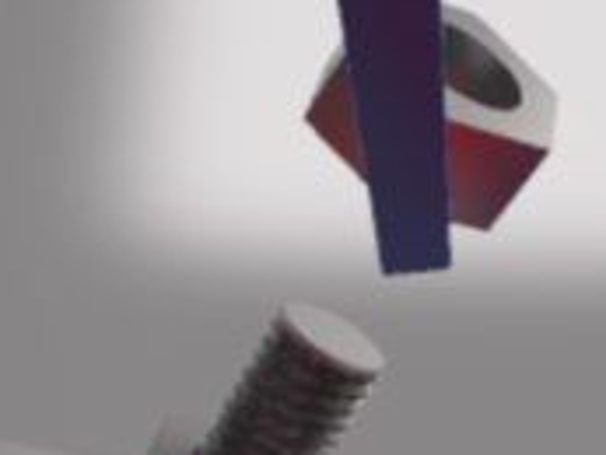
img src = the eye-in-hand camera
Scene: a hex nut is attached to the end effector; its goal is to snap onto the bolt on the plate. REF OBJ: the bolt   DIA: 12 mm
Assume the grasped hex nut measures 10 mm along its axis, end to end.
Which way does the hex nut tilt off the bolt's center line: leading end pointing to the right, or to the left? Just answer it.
left

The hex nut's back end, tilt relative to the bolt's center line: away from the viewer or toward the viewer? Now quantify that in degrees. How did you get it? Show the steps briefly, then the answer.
If it were straight, the hex nut would be seen about 79° from end-on
It's seen about 63° from end-on
Its back end leans 79 - 63 = 16° toward the viewer, so its leading end points away from the viewer
Answer: toward, 16 degrees

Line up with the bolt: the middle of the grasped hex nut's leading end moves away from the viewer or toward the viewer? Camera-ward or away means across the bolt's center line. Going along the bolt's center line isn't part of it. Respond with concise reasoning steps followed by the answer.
Leading end at (403, 149), bolt at (334, 335)
Gap along the axis ≈ 19.5 mm
Pushed straight on, it lands at (300, 323)
Its miss has a component of 7.9 px toward the viewer
Scale that way ≈ 3.41 px/mm
Offset = 7.9 / 3.41 = 2.3 mm
Answer: away
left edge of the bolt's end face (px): (283, 304)
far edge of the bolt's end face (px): (343, 319)
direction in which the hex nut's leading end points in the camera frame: [-0.52, 0.65, 0.55]
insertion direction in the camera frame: [-0.51, 0.80, 0.32]
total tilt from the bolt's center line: 16 degrees
